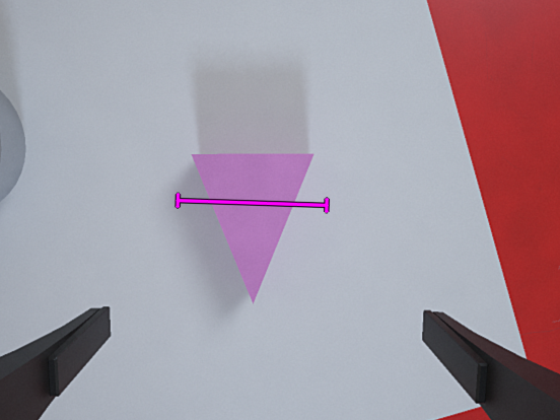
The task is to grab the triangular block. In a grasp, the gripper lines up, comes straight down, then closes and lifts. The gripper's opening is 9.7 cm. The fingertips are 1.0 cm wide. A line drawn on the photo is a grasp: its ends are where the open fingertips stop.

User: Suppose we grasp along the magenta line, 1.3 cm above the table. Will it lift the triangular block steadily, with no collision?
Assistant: Yes
